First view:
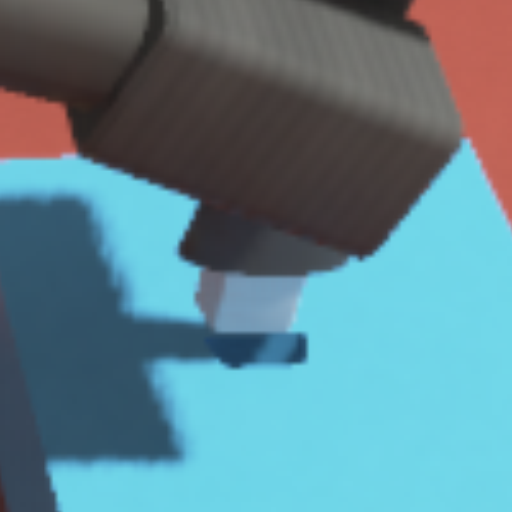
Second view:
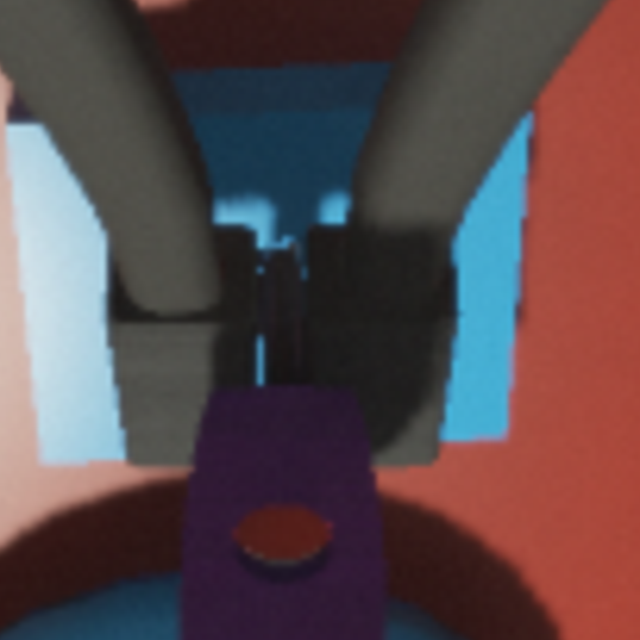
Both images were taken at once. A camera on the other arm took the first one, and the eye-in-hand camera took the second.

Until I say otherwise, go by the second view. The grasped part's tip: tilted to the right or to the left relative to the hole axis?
right

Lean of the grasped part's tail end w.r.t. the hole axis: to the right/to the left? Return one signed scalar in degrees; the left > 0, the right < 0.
6

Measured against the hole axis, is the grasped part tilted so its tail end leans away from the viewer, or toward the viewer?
away

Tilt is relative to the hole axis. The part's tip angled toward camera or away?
toward

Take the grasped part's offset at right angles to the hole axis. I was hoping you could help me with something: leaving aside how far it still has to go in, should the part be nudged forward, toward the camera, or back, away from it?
back

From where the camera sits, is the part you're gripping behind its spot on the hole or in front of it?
In front
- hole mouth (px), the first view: (260, 350)
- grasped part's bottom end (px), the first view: (246, 316)
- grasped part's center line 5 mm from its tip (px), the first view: (263, 253)
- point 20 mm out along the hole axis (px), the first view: (296, 71)
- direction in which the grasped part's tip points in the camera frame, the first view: [-0.09, 0.73, 0.68]
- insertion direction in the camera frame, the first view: [0.00, 0.79, 0.62]
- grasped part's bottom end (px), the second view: (281, 272)
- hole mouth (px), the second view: (279, 271)
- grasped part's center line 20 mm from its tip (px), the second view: (281, 394)
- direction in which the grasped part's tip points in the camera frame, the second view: [0.01, -0.66, 0.75]
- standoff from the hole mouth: 2.7 mm
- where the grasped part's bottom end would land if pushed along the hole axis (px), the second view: (278, 259)
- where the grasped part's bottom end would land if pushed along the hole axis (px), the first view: (242, 352)

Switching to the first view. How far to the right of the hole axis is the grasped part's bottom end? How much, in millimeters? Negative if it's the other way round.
-1.1

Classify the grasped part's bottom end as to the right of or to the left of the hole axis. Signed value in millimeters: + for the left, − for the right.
1.1
